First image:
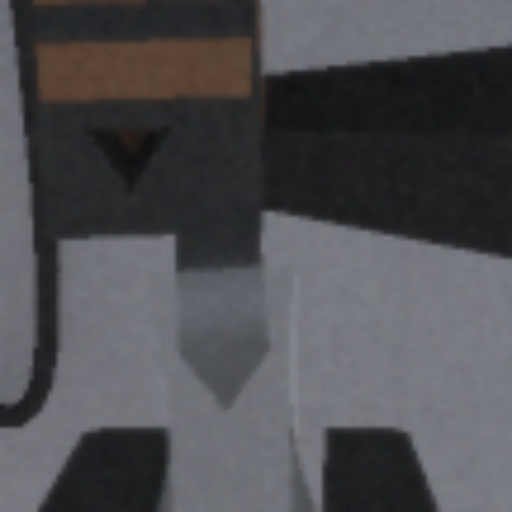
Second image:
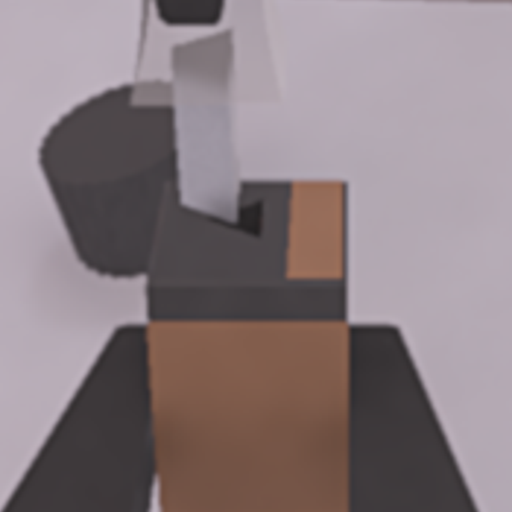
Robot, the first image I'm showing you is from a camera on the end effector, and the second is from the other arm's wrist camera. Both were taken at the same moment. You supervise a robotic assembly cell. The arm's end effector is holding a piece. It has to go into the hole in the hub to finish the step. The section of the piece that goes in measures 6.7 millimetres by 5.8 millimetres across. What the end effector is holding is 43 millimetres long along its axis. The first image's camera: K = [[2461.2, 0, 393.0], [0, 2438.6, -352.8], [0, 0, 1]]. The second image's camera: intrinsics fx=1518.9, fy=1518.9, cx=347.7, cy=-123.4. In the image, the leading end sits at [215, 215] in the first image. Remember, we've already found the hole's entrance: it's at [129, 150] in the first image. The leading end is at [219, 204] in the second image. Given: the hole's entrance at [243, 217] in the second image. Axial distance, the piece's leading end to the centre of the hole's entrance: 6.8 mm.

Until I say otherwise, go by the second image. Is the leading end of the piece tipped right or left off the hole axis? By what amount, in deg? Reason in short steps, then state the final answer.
Leading end at [219, 204]
10 mm back along its center line: [214, 123]
If it were straight, that would be at [216, 120]
The difference has a component of 1.6 px left
At about 10.02 px/mm, that's 1.6 / 10.02 = 0.2 mm
Its tail end leans asin(0.2 / 10) = 1° that way, so its leading end points right
Answer: right, 1 degree
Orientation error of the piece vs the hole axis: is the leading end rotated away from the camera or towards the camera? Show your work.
Leading end at [219, 204]
10 mm back along its center line: [214, 123]
If it were straight, that would be at [216, 120]
The difference has a component of 2.7 px towards the camera
At about 5.31 px/mm, that's 2.7 / 5.31 = 0.5 mm
Its tail end leans asin(0.5 / 10) = 3° that way, so its leading end points away from the camera
Answer: away
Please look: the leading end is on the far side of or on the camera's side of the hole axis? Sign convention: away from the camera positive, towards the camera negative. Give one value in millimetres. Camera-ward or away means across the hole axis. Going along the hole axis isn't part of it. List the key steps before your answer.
The second image: leading end at [219, 204], hole at [243, 217]
The first image: leading end at [215, 215], hole at [129, 150]
Let g be the gap along the axis, d the offset away from the second image's camera, and s the offset to the right in the second image
s ≈ -2.5 mm
In the second image it looks 1.5 mm out along the axis: 0.82 g + 0.58 d + 0.01 s = 1.5
In the first image it looks 7.4 mm across the axis (right is positive): -0.98 d - 0.2 s = 7.4
Solving: g = 6.8 mm, d = -7.0 mm
Answer: -7.0
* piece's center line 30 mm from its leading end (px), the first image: [232, 477]
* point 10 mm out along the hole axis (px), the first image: [123, 223]
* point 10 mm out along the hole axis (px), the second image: [240, 139]
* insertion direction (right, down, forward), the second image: [0.00, 0.92, 0.39]
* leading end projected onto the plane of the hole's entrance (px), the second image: [221, 258]
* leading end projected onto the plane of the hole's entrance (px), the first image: [216, 165]
